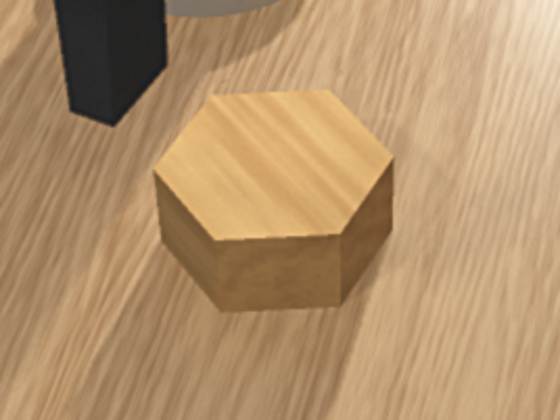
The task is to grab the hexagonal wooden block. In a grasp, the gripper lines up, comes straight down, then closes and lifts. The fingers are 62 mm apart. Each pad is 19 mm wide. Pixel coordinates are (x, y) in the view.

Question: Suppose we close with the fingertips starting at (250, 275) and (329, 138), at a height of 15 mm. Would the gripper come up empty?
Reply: Yes.
